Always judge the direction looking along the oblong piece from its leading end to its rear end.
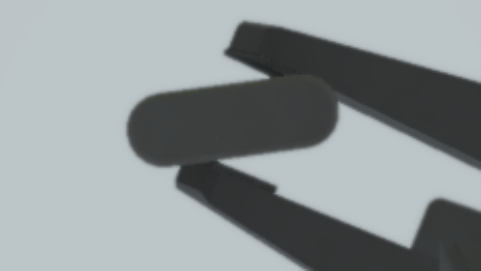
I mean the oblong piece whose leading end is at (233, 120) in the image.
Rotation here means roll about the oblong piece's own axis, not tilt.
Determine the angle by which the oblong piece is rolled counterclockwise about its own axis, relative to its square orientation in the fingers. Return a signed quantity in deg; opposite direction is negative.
29.8
